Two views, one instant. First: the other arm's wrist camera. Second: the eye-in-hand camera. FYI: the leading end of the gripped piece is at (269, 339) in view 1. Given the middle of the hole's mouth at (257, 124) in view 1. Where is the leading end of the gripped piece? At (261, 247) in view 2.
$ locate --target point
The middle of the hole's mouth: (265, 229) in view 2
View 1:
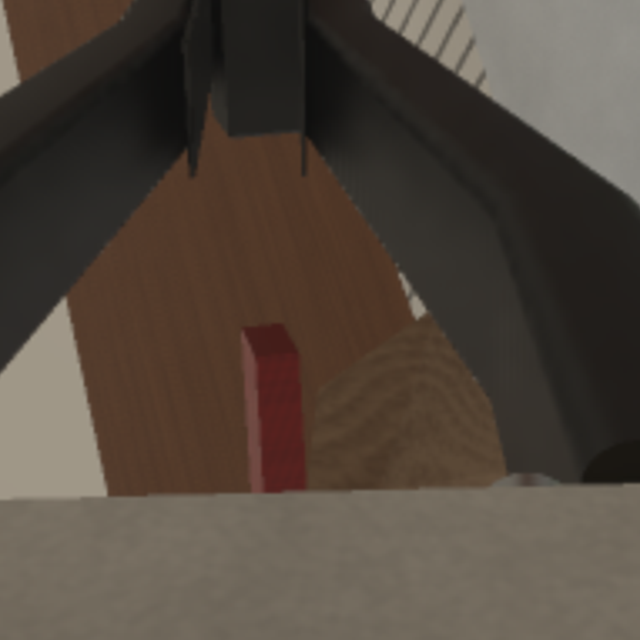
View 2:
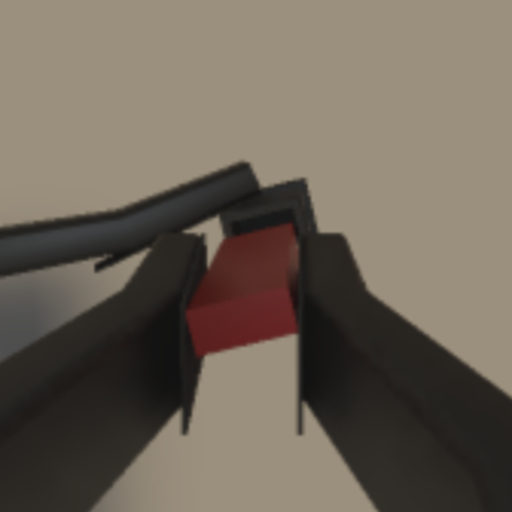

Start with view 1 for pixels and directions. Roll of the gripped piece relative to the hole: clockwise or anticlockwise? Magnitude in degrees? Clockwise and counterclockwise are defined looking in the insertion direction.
0°

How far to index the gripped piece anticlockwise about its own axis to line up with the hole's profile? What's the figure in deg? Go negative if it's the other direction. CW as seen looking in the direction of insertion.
0

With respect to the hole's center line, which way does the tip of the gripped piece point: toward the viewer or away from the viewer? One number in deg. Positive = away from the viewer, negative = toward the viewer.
0

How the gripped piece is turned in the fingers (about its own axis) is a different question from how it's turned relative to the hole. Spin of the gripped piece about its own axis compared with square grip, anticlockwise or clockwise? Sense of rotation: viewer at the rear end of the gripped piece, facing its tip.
anticlockwise

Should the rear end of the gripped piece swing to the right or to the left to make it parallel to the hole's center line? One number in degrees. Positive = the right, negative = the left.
0
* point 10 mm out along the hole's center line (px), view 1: (261, 198)
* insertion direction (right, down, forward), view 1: [-0.05, -1.00, -0.07]
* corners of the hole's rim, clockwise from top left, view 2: (229, 222), (293, 207), (300, 237), (237, 252)
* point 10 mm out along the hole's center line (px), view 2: (263, 235)
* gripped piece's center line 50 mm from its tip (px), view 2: (250, 287)
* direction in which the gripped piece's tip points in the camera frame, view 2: [0.02, -0.12, 0.99]
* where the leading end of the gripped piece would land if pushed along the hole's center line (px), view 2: (265, 230)
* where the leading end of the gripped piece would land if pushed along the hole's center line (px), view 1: (256, 124)
